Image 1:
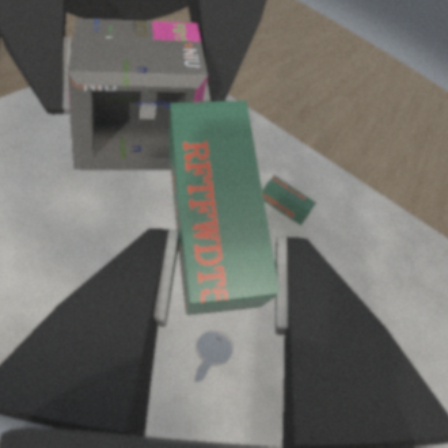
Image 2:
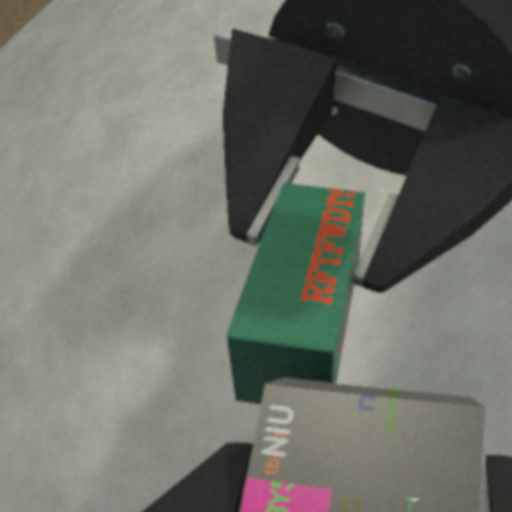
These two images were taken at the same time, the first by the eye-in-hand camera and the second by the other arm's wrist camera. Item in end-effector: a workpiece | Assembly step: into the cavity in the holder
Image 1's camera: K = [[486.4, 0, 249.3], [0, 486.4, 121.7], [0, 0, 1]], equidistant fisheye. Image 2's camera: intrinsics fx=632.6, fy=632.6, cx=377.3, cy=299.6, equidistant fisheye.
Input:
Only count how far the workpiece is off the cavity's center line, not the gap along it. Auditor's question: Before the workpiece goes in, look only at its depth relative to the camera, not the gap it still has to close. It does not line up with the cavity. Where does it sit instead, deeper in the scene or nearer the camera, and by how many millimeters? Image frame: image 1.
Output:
Nearer the camera, 2 mm
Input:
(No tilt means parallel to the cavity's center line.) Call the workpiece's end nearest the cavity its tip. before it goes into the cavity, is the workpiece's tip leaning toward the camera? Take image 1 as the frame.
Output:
yes
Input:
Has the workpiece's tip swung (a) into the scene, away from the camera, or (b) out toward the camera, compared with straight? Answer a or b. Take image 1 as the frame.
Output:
b
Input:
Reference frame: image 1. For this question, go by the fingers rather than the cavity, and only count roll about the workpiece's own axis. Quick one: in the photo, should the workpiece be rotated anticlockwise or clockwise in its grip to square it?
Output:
It should be rotated anticlockwise in its grip.
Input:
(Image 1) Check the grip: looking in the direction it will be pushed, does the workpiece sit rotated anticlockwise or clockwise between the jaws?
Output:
It sits rotated clockwise between the jaws.
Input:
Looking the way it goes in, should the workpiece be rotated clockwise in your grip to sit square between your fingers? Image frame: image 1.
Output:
No
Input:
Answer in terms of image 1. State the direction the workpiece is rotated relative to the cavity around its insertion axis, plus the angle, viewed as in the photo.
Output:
counterclockwise, 5°
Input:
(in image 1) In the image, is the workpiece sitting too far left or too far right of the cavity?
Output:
Right
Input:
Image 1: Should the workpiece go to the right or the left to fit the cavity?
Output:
It should go to the left.
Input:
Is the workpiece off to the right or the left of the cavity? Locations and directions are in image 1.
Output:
It's off to the right.
